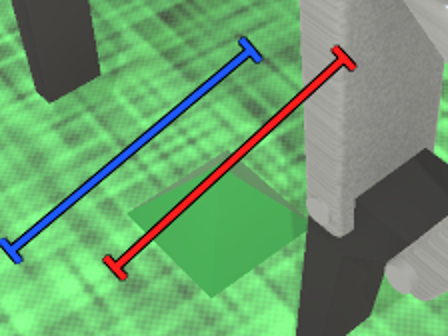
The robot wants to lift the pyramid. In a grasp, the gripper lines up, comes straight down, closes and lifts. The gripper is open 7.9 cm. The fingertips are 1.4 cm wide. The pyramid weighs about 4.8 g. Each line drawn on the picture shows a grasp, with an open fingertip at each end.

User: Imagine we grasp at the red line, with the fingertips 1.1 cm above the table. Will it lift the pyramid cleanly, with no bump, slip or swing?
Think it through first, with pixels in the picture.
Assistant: Open fingertips: (115, 267) and (343, 58)
Way in: clear.
The fingers overlap it by 0.4 cm from their tips.
They meet a corner or a slope.
That's too steep for friction to hold.
Answer: No.
